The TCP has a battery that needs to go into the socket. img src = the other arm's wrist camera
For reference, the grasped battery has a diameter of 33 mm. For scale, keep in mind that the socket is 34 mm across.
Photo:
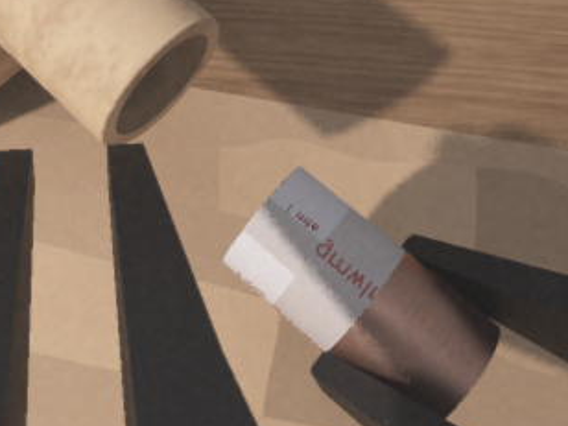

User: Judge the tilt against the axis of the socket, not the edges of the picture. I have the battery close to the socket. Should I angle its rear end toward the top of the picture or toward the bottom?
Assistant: Bottom

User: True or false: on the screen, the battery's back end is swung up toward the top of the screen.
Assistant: True

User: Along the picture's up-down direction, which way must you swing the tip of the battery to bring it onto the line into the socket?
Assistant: Upward

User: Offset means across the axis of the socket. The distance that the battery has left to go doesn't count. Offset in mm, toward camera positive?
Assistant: -21.1 mm

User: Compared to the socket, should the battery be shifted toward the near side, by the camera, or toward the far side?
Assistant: Toward the near side, 21.1 mm.

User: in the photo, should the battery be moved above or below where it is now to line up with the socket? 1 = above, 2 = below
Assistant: 1

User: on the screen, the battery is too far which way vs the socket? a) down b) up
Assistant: a
